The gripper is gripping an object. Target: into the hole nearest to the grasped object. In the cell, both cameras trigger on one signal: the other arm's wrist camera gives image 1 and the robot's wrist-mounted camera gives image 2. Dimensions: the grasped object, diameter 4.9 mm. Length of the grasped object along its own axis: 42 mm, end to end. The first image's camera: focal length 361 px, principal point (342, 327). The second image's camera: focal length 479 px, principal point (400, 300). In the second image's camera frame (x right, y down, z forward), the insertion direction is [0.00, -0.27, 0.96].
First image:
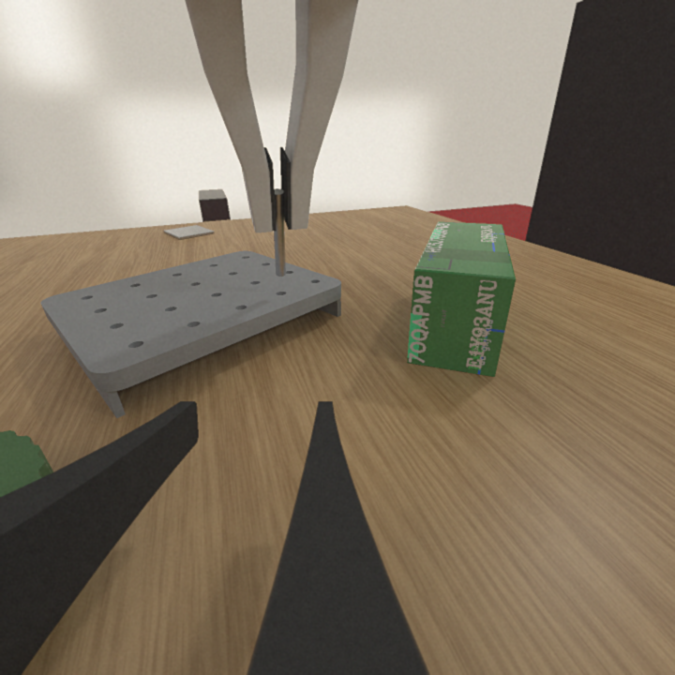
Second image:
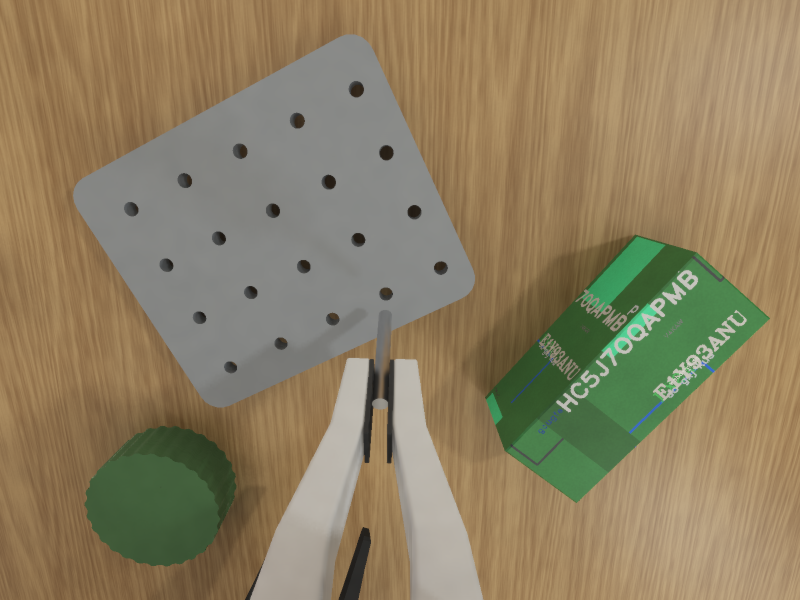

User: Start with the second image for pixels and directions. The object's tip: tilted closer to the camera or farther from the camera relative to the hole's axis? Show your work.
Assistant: If it were straight, the object would be seen about 17° from end-on
It's seen about 39° from end-on
Its tail end leans 39 - 17 = 22° farther from the camera, so its tip points closer to the camera
Final answer: closer
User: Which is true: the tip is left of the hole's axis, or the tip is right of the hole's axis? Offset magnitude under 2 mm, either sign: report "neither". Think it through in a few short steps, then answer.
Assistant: Tip at (385, 315), hole at (385, 294)
Gap along the axis ≈ 12.3 mm
Pushed straight in, it lands at (386, 305)
Its miss has a component of 1.6 px right
Scale that way ≈ 2.57 px/mm
Offset = 1.6 / 2.57 = 0.6 mm
Final answer: neither
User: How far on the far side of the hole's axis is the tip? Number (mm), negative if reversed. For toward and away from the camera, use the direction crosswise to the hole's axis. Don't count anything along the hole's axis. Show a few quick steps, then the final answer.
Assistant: The second image: tip at (385, 315), hole at (385, 294)
The first image: tip at (280, 273), hole at (281, 293)
Let g be the gap along the axis, d the offset away from the second image's camera, and s the offset to the right in the second image
s ≈ 0.6 mm
In the second image it looks 7.7 mm out along the axis: 0.26 g + 0.97 d - 0.01 s = 7.7
In the first image it looks 9.7 mm out along the axis: 0.93 g - 0.37 d + 0.02 s = 9.7
Solving: g = 12.3 mm, d = 4.7 mm
Final answer: 4.7
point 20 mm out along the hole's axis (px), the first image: (277, 255)
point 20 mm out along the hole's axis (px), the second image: (384, 308)
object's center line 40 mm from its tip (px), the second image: (380, 398)
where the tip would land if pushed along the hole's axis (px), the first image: (283, 296)
